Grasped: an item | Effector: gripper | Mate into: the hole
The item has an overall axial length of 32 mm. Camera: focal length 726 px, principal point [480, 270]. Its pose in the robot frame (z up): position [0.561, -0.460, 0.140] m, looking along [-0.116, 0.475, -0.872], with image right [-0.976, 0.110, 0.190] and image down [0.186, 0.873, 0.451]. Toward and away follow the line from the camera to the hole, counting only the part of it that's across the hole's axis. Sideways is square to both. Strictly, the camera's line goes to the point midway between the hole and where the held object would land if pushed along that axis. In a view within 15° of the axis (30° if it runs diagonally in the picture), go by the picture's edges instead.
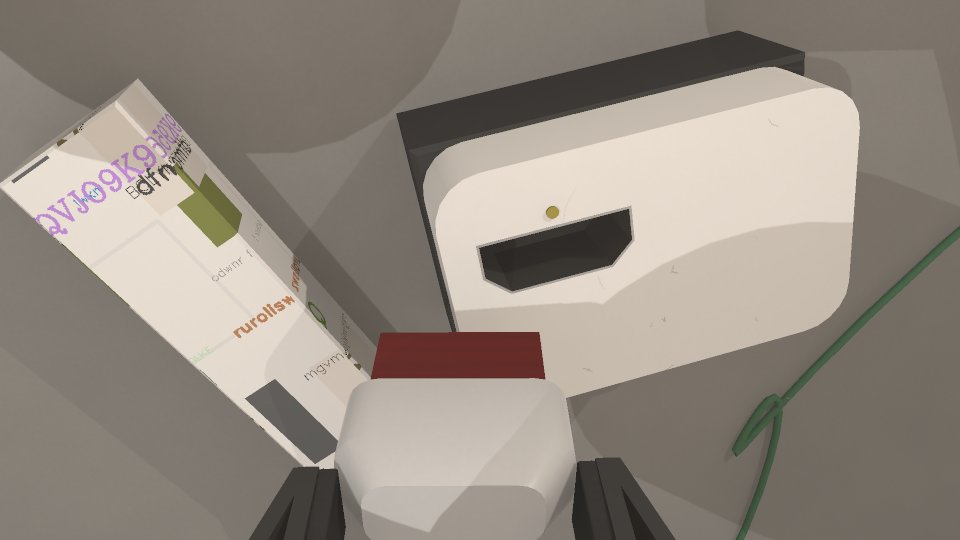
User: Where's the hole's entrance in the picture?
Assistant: [558, 253]

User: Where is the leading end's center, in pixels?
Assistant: [460, 354]

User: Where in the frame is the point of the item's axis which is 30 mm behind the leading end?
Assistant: [454, 504]

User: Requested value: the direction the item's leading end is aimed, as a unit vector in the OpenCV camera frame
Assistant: [0.00, -0.48, 0.88]

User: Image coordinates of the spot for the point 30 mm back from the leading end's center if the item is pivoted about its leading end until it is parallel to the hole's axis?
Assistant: [503, 496]

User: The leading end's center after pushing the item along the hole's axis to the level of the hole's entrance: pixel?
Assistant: [452, 326]

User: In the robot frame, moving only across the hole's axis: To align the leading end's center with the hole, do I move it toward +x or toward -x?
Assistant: -x

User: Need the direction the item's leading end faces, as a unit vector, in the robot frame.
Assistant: [-0.19, 0.00, -0.98]

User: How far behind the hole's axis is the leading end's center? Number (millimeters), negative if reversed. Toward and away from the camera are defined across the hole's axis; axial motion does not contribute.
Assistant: 4

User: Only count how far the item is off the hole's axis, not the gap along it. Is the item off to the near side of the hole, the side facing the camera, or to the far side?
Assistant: far

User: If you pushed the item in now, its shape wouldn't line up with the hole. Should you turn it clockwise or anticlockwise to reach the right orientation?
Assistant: Turn it anticlockwise.

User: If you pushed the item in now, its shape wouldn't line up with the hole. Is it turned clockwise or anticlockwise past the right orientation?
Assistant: It's turned clockwise past it.
